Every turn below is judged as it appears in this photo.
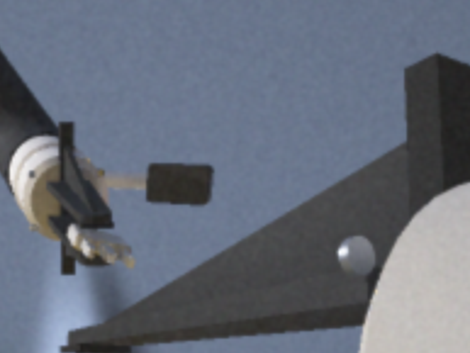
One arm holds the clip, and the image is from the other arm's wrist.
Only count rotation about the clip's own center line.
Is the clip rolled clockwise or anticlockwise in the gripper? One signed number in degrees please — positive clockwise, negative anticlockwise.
+17
